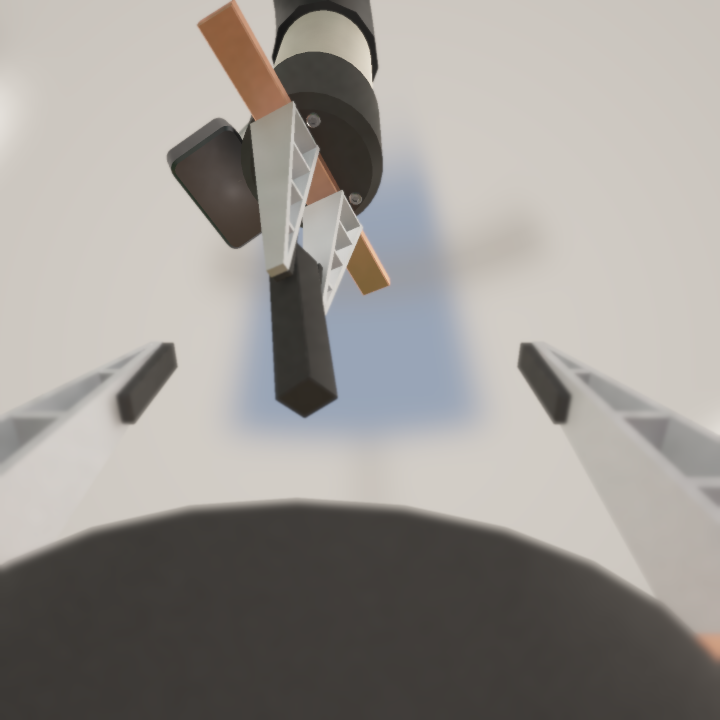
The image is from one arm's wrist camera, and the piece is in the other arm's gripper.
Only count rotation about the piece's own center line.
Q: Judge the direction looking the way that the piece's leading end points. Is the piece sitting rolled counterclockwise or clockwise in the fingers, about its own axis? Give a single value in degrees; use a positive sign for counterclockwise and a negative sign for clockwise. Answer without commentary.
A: -10.8
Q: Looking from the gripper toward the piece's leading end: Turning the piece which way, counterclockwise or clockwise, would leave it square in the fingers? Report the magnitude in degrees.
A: 10.8° counterclockwise
